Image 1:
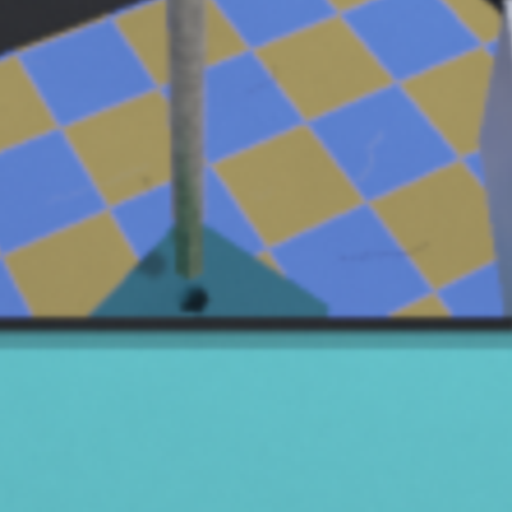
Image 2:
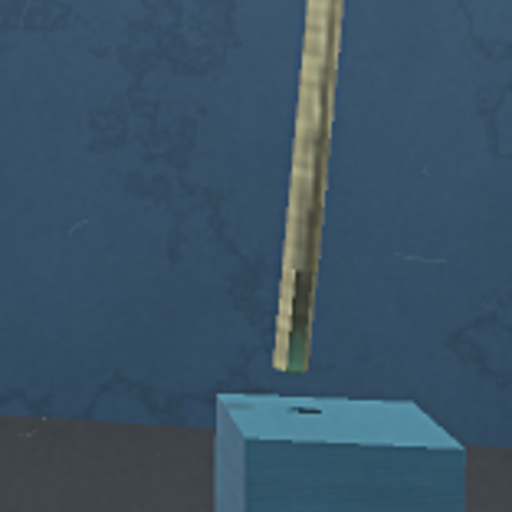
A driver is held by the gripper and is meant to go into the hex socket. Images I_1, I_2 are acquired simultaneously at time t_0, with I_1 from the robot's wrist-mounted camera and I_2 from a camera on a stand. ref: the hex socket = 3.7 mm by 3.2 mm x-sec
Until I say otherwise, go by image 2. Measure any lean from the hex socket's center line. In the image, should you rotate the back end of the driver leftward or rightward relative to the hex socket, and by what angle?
Leftward, 5°
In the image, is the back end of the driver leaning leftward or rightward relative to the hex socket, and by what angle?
Rightward, 5°
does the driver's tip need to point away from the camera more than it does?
no
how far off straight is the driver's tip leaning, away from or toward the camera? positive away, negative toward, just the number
+6°
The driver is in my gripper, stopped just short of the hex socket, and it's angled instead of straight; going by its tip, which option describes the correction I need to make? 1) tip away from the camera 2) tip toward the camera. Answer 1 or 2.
2
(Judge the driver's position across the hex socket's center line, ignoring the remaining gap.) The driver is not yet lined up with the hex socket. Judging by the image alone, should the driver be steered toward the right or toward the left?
Toward the right
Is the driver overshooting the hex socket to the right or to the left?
left
